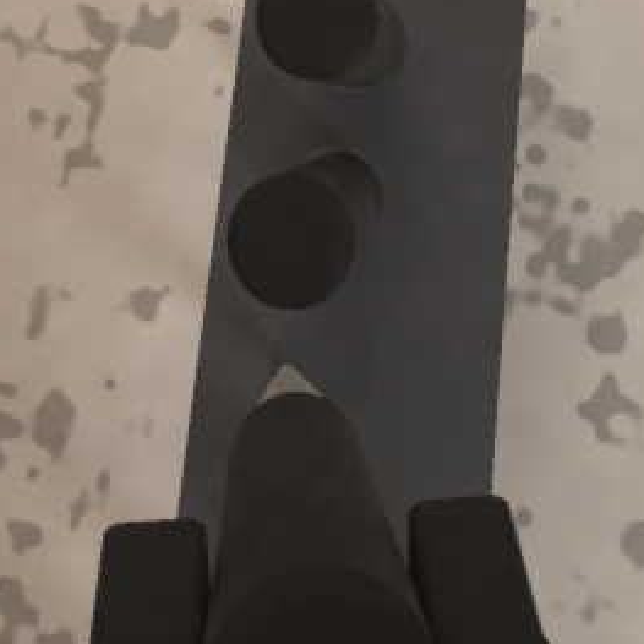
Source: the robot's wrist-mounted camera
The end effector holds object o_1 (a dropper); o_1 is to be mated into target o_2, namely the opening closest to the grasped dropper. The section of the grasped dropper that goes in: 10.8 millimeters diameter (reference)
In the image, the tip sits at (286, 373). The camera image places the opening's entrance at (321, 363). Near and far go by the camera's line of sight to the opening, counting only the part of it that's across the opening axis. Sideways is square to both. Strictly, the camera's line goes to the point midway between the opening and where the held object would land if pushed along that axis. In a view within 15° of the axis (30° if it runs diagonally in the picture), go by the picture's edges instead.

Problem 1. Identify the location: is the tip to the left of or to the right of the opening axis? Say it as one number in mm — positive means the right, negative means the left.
-3.1
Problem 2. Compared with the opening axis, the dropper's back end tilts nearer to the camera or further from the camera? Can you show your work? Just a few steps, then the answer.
Tip at (286, 373)
50 mm back along its center line: (299, 490)
If it were straight, that would be at (187, 538)
The difference has a component of 100.6 px nearer to the camera
At about 13.76 px/mm, that's 100.6 / 13.76 = 7.3 mm
Its back end leans asin(7.3 / 50) = 8° that way, so its tip points further from the camera
Answer: nearer
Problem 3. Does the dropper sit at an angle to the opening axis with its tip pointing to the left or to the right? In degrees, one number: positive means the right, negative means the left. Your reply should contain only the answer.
-7
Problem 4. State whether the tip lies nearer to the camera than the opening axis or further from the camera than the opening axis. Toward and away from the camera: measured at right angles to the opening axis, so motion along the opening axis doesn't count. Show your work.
Tip at (286, 373), opening at (321, 363)
Gap along the axis ≈ 0.3 mm
Pushed straight in, it lands at (287, 373)
Its miss has a component of 27.7 px further from the camera
Scale that way ≈ 8.42 px/mm
Offset = 27.7 / 8.42 = 3.3 mm
Answer: further
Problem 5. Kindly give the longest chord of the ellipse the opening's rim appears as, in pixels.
117
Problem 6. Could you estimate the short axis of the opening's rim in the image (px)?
106
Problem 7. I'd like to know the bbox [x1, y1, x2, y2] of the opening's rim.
[268, 305, 375, 422]
